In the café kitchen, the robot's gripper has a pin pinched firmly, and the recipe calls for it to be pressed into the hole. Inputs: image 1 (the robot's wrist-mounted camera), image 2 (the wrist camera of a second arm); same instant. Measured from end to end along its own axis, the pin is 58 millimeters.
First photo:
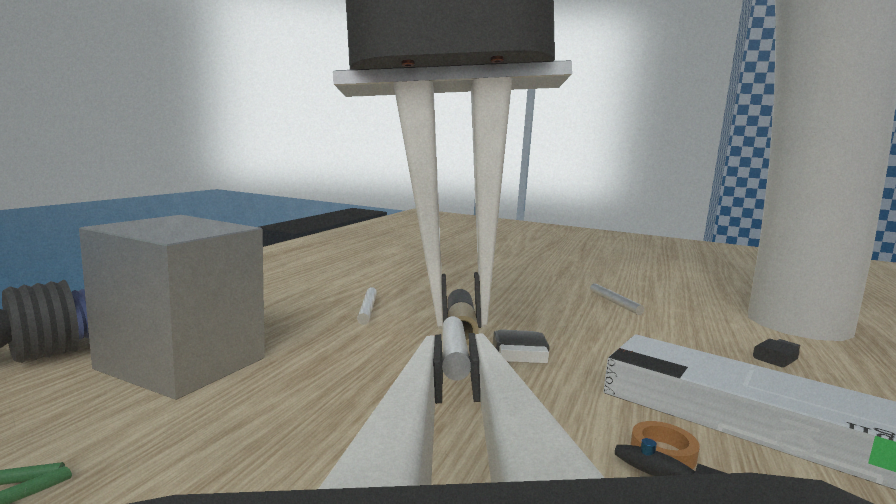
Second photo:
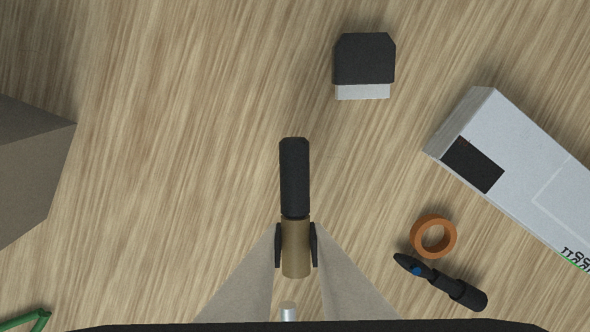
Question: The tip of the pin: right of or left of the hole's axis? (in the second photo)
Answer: Left
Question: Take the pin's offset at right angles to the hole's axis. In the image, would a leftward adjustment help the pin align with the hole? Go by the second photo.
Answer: No
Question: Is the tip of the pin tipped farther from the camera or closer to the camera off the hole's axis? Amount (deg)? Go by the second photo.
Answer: 4° farther
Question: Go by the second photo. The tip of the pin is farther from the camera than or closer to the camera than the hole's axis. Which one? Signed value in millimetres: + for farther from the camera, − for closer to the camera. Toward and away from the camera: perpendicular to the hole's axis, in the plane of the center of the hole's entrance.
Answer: -5
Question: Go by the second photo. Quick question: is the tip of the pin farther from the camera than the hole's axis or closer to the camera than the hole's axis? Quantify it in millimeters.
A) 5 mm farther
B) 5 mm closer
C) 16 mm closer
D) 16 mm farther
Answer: B
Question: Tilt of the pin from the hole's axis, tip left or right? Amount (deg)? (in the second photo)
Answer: 1° left
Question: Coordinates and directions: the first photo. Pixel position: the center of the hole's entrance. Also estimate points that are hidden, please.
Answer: [463, 331]
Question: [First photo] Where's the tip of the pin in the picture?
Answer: [452, 326]
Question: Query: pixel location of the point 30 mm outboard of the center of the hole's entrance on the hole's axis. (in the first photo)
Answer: [465, 354]
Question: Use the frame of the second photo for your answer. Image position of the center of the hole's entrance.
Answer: [296, 272]
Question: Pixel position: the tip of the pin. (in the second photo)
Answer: [287, 304]
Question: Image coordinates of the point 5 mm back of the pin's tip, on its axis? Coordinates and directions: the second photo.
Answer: [287, 316]
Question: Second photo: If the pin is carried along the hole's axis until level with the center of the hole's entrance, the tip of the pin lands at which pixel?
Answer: [286, 278]
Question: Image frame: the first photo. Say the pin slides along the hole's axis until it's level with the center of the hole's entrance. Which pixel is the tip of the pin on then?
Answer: [452, 318]
